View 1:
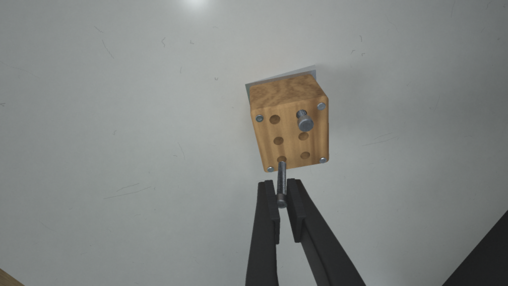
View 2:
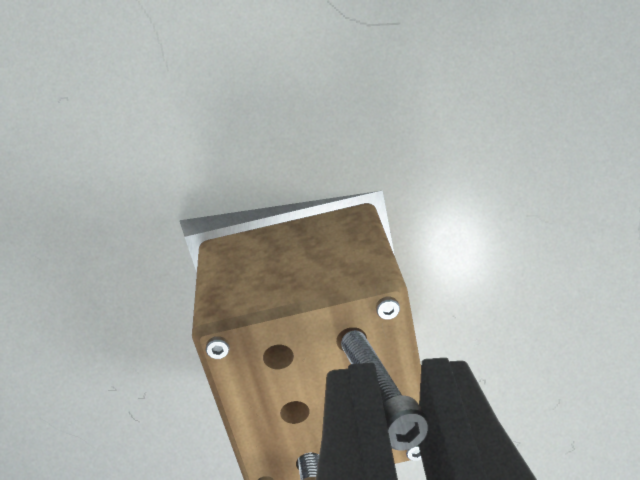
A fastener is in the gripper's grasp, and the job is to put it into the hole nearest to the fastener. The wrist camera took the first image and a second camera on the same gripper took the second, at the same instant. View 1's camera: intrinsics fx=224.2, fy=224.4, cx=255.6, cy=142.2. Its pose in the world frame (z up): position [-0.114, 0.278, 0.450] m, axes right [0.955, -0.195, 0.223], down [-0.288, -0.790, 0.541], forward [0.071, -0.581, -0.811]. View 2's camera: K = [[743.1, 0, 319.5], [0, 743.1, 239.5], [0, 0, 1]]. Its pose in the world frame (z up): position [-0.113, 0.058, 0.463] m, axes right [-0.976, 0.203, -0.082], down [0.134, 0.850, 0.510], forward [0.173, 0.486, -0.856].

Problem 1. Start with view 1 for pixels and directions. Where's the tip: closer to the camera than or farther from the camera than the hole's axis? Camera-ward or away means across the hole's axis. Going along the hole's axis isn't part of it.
Farther

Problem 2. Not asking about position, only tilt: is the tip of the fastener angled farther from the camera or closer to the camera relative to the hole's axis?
Closer

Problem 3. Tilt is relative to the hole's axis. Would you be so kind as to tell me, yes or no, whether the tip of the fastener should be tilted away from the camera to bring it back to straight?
Yes

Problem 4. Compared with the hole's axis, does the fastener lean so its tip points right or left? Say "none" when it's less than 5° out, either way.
Right

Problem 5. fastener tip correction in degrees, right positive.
-10
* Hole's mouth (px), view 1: (281, 159)
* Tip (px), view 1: (282, 163)
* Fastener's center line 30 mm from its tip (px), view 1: (281, 197)
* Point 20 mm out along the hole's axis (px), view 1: (285, 178)
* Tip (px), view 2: (352, 341)
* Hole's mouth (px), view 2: (351, 340)
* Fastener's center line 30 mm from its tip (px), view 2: (397, 415)
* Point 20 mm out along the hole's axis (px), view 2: (364, 395)
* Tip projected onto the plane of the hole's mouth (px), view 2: (351, 334)
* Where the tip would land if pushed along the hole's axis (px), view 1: (281, 161)
